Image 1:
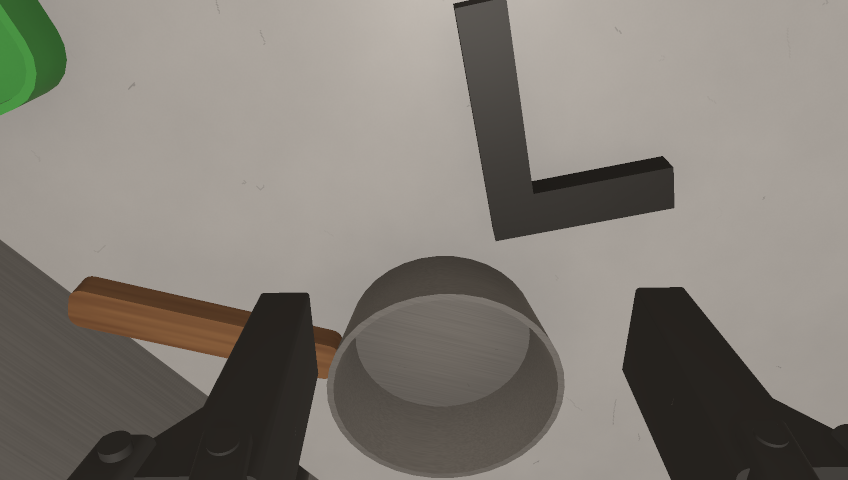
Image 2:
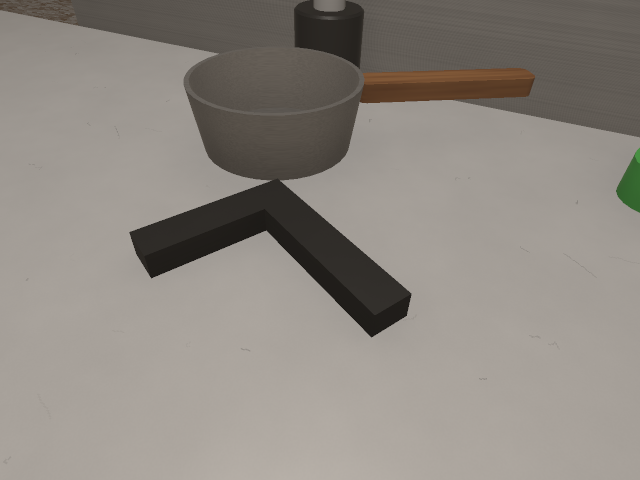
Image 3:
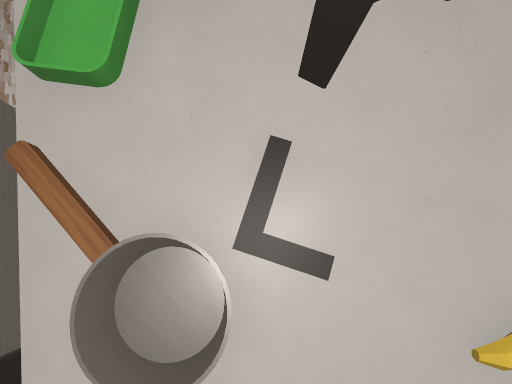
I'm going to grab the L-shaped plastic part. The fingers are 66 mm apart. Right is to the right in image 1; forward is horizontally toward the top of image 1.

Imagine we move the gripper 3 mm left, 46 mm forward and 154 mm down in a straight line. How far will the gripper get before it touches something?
All the way
